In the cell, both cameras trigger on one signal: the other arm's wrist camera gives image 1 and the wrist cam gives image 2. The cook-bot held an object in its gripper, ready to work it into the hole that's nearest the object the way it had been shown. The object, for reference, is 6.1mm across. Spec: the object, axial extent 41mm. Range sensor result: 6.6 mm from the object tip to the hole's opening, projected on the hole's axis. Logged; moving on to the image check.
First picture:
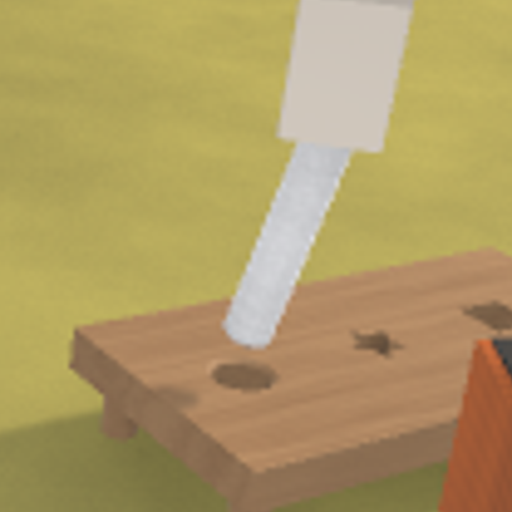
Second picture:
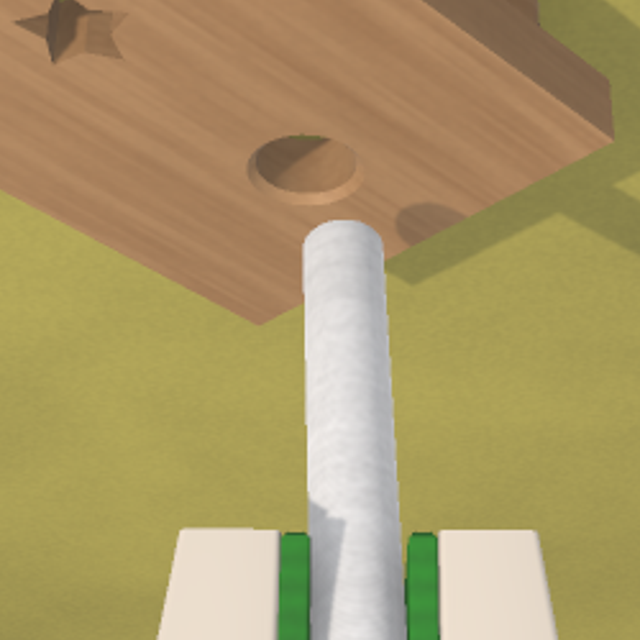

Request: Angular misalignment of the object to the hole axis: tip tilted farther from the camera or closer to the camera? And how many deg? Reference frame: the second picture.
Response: 11° farther
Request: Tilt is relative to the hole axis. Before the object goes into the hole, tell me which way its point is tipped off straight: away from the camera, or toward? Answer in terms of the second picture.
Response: Away
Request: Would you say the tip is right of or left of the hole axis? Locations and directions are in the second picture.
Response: Right
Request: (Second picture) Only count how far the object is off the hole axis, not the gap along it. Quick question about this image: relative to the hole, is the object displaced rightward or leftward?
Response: It's displaced rightward.
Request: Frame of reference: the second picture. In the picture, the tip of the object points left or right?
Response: left
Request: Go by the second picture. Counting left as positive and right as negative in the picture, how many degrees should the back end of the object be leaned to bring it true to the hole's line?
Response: 2°
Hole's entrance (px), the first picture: (241, 373)
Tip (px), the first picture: (245, 336)
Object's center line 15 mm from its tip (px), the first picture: (289, 231)
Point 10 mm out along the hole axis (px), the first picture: (254, 302)
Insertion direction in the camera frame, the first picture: [-0.07, 0.85, 0.52]
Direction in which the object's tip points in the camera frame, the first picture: [-0.25, 0.78, 0.58]
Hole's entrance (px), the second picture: (305, 171)
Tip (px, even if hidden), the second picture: (342, 242)
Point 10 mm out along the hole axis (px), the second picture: (303, 278)
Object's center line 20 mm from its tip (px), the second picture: (351, 445)
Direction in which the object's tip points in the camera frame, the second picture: [-0.06, -0.70, 0.71]
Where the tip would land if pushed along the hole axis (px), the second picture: (343, 173)
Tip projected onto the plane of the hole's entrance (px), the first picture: (237, 383)
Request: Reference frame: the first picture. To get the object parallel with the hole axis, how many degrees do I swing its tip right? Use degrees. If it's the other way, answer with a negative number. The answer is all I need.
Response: 11
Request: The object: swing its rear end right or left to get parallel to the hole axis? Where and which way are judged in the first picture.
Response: Left
